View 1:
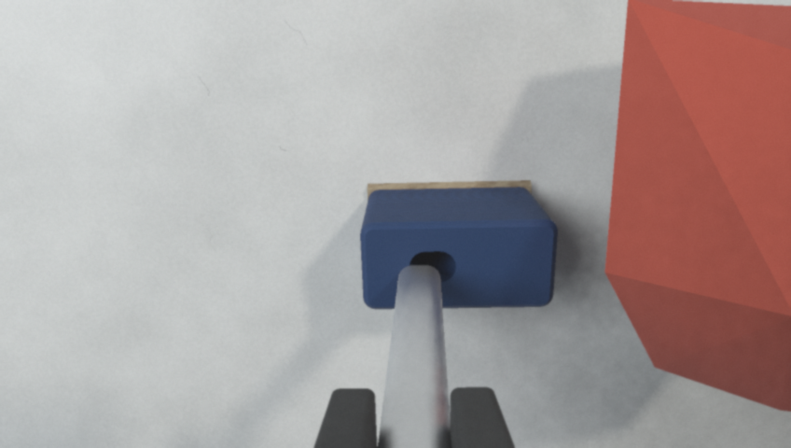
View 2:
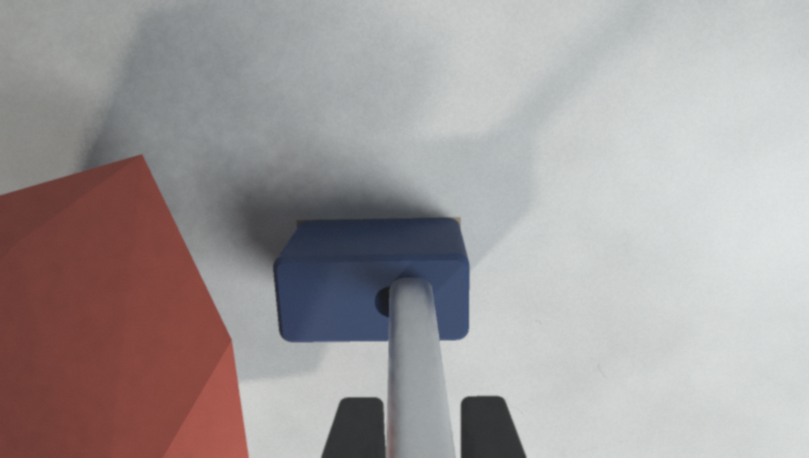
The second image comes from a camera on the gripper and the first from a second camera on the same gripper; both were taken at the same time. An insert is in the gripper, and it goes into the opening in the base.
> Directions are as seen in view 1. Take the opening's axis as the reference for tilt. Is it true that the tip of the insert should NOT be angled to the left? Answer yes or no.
no
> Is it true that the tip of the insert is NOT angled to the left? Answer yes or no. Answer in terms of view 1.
yes
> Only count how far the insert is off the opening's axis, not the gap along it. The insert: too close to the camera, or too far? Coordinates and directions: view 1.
Too far
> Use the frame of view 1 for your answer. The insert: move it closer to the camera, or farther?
Closer
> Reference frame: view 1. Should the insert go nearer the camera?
Yes
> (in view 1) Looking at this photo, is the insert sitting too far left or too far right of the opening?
It's sitting too far left.
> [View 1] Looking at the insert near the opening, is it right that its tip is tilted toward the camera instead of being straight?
No
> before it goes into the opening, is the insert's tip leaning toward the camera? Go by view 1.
no
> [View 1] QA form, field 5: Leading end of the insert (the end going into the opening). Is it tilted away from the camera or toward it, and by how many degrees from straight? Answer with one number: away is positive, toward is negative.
2°
